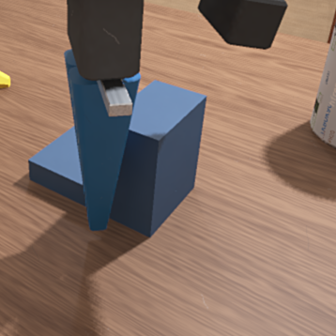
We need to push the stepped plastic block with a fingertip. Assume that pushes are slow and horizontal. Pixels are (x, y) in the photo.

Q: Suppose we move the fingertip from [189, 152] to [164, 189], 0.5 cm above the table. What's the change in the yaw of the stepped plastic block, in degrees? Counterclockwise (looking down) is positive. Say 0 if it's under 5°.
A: -27
